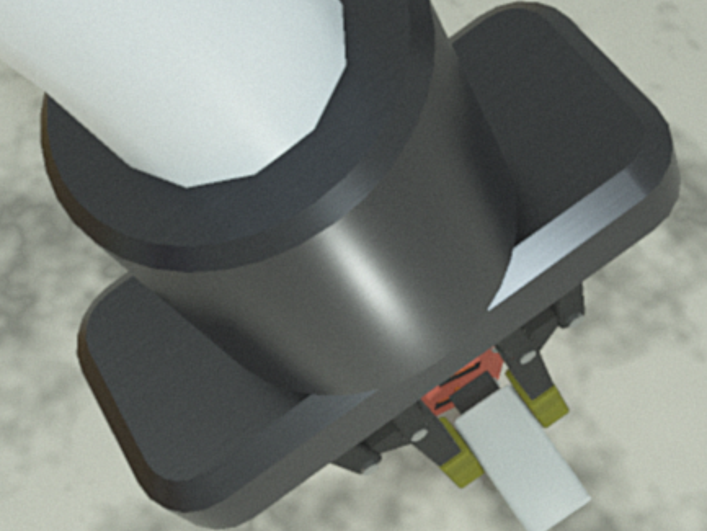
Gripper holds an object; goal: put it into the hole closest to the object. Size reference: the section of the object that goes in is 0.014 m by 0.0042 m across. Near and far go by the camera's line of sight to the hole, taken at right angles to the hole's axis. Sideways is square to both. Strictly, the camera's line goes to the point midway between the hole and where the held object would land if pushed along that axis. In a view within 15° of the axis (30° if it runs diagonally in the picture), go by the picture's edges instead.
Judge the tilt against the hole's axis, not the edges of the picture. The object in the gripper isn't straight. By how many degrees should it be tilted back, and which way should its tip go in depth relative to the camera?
9°, tip away from the camera
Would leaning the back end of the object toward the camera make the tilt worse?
No
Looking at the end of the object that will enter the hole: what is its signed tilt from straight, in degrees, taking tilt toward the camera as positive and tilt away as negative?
9°
